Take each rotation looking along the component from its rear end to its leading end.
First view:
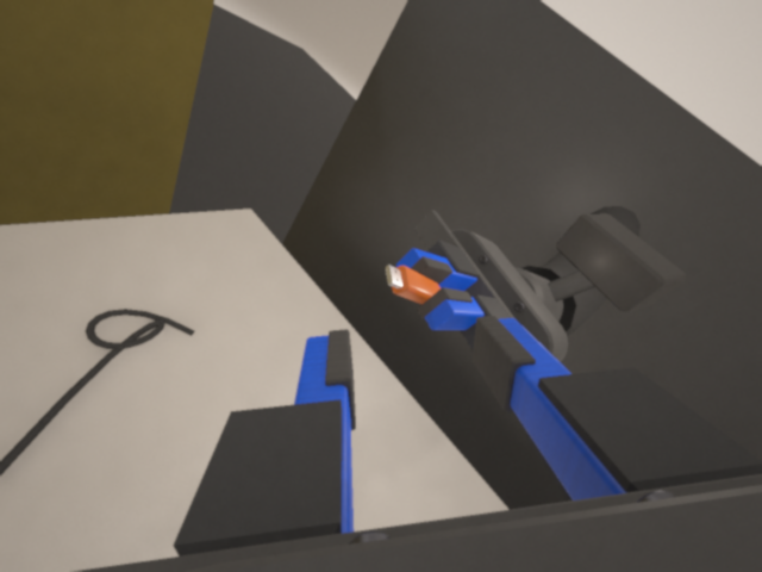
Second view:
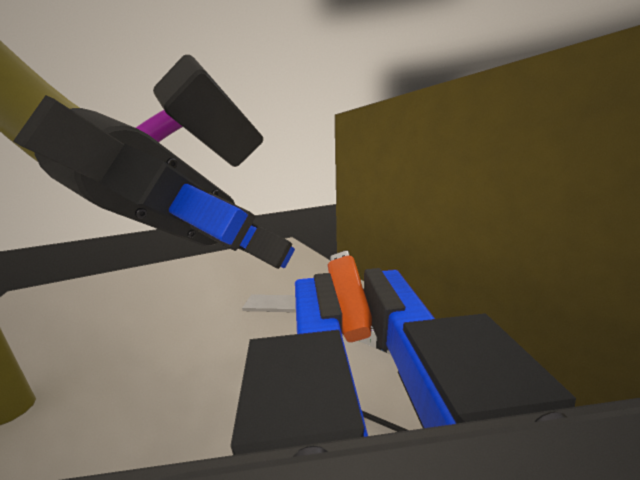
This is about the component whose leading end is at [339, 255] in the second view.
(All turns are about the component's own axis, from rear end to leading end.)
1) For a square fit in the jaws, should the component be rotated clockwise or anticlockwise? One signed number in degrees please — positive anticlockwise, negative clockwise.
-18
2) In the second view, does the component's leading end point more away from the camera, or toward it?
away
